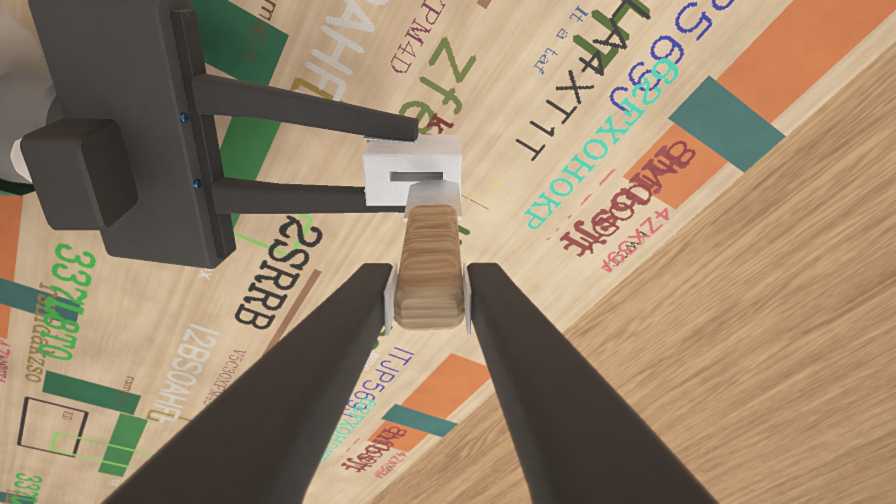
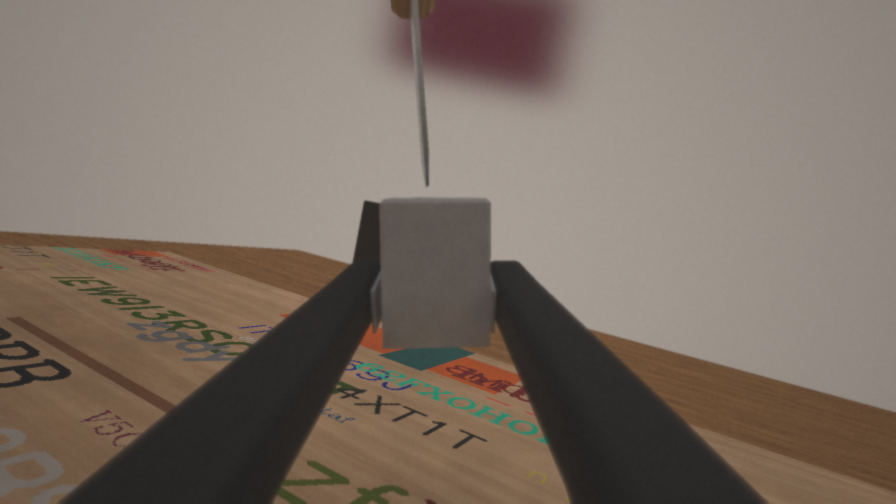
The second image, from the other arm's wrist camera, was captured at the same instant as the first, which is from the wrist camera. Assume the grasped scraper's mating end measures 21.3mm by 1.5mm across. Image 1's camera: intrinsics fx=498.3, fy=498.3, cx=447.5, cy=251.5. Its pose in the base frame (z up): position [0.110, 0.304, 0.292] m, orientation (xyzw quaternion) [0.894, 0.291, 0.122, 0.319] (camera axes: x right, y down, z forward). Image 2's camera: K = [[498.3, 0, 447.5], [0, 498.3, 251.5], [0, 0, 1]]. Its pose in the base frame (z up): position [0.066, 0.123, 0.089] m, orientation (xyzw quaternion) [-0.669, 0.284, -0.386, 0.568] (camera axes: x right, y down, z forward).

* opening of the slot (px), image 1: [416, 176]
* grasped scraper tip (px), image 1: [434, 180]
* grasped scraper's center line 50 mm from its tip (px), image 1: [432, 220]
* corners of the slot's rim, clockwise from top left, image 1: [389, 171], [442, 172], [443, 181], [389, 181]
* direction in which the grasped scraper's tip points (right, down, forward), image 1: [-0.01, -0.41, 0.91]
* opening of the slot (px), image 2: [425, 197]
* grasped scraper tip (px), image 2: [427, 186]
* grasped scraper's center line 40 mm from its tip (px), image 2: [416, 42]
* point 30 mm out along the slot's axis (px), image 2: [423, 83]
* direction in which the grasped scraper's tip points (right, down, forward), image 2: [0.07, 0.99, 0.09]
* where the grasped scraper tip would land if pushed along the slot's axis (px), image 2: [427, 197]
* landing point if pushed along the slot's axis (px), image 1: [434, 178]
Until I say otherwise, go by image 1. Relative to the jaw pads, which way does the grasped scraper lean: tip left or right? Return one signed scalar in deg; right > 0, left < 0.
0
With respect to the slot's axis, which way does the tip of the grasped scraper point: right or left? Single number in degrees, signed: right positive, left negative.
-1
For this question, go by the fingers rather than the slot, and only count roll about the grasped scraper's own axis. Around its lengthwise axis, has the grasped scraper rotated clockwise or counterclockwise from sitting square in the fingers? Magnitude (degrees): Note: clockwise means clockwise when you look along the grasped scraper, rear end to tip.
counterclockwise, 2 degrees
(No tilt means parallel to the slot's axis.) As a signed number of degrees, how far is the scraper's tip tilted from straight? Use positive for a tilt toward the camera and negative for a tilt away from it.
-4°
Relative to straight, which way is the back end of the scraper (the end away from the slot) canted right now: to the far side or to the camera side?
Camera side
